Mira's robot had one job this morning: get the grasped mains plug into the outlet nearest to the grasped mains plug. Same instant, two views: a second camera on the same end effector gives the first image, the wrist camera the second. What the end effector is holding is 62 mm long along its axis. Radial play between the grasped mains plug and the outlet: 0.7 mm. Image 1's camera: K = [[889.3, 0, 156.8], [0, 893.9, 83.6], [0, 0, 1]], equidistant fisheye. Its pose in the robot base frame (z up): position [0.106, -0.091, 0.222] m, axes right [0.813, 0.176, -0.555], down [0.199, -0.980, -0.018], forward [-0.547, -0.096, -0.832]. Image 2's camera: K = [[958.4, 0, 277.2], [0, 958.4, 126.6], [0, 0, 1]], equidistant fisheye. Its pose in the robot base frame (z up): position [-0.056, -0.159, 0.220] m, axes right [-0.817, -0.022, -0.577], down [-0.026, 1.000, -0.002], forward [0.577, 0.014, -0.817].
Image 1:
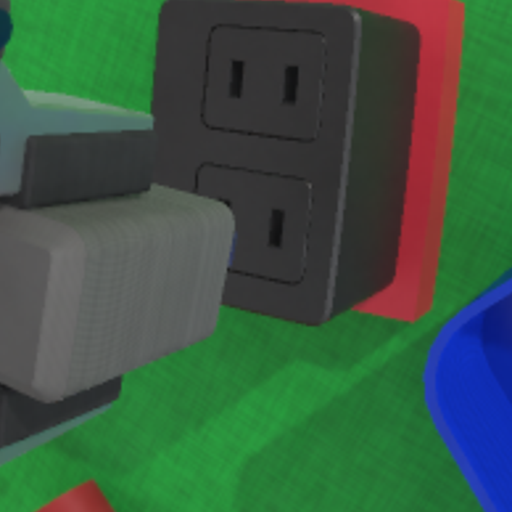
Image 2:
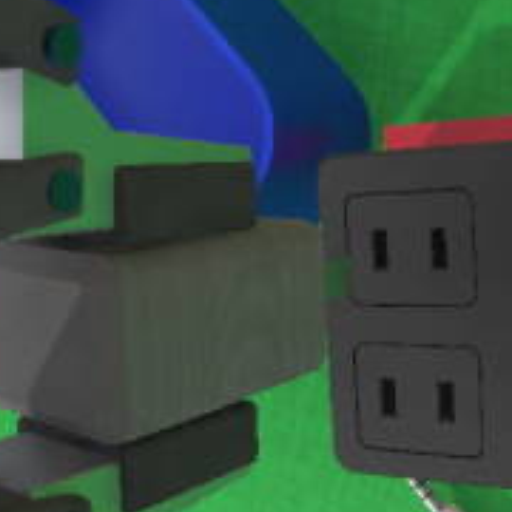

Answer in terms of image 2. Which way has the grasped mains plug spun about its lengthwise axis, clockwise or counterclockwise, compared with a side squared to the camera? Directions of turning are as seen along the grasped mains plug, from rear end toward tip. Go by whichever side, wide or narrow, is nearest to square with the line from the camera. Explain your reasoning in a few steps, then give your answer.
Across its tip, its midline runs from x=318, y=251 to x=319, y=288
Square to the camera, that would run from x=314, y=252 to x=323, y=287
So it's rolled about 17° clockwise
Answer: clockwise
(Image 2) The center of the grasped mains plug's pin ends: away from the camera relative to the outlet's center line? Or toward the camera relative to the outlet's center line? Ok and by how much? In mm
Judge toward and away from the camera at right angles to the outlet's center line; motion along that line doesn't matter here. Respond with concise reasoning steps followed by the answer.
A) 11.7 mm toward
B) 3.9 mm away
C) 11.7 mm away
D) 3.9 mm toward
Image 2: tip at x=319, y=269, outlet at x=408, y=249
Image 1: tip at x=201, y=238, outlet at x=248, y=223
Let g be the gap along the axis, d the offset away from image 2's camera, and s the offset downward in image 2
s ≈ 0.0 mm
In image 2 it looks 15.6 mm out along the axis: 0.47 g + 0.88 d = 15.6
In image 1 it looks 9.0 mm out along the axis: 0.48 g - 0.86 d - 0.17 s = 9.0
Solving: g = 25.8 mm, d = 3.9 mm
Answer: B
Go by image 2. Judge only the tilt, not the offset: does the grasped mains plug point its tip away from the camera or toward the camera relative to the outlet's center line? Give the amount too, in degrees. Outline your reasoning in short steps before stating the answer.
Tip at x=319, y=269
50 mm back along its center line: x=98, y=324
If it were straight, that would be at x=109, y=314
The difference has a component of 13.1 px away from the camera
At about 5.22 px/mm, that's 13.1 / 5.22 = 2.5 mm
Its rear end leans asin(2.5 / 50) = 3° that way, so its tip points toward the camera
Answer: toward, 3 deg
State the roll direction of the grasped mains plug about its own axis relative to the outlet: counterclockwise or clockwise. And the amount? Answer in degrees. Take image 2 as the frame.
clockwise, 4 deg
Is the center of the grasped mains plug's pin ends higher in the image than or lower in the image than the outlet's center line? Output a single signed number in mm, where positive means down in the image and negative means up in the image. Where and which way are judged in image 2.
0.0
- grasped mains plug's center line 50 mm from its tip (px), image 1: x=27, y=276
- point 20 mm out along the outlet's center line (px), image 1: x=199, y=235
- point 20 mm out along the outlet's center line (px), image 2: x=355, y=261
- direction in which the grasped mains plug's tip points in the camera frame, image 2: [0.61, -0.03, 0.79]
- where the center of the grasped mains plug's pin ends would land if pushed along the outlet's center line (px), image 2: x=391, y=253
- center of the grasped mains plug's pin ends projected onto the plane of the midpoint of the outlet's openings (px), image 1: x=265, y=222
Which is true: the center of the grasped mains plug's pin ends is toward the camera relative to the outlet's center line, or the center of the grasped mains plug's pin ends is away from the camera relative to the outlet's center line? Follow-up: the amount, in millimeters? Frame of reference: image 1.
toward, 3.8 mm
